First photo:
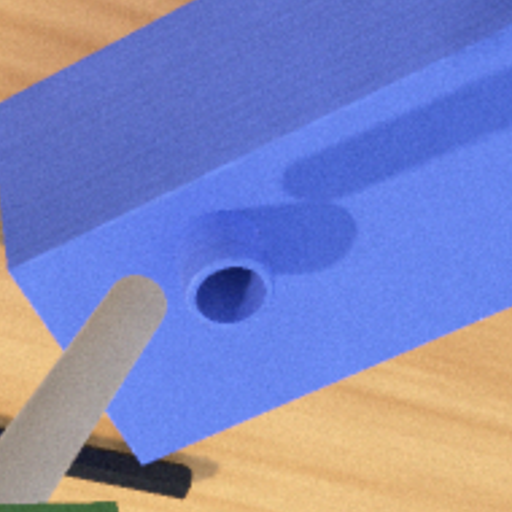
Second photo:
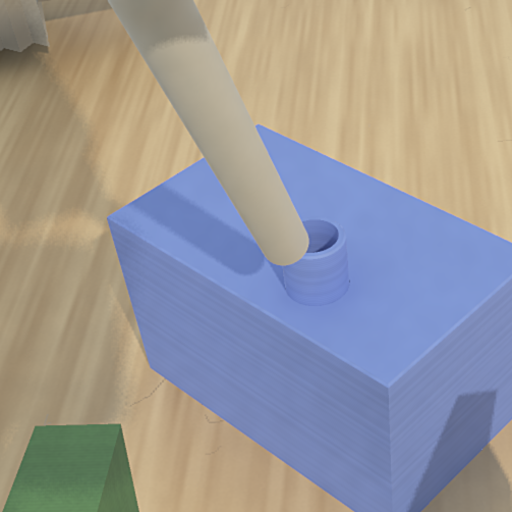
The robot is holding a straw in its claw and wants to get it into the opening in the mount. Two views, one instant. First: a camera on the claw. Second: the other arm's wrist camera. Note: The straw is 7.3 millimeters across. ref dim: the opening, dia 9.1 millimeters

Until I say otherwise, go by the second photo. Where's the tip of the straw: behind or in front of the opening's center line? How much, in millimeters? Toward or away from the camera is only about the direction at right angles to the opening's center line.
15.4 mm in front
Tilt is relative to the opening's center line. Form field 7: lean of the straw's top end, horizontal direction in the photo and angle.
Left, 10°
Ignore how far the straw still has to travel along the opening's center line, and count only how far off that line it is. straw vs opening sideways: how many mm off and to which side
4.5 mm, left
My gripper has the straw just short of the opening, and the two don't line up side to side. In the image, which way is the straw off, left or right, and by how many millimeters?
Left, 4.5 mm
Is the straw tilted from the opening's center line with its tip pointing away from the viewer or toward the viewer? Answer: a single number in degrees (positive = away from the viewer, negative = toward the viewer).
+25
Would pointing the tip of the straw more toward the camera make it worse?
No
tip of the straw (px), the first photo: (137, 303)
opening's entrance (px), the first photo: (230, 295)
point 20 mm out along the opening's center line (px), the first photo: (258, 395)
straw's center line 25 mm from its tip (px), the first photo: (82, 383)
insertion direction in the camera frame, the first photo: [-0.02, -0.66, 0.75]
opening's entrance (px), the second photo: (312, 235)
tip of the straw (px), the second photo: (285, 243)
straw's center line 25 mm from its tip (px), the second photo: (239, 159)
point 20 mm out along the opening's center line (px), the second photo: (302, 134)
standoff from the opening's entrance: 11.1 mm
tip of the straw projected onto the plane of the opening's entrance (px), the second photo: (292, 298)
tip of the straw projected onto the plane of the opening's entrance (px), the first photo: (126, 250)
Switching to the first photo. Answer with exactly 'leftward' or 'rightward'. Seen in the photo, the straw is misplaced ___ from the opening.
leftward
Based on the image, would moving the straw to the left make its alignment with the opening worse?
Yes
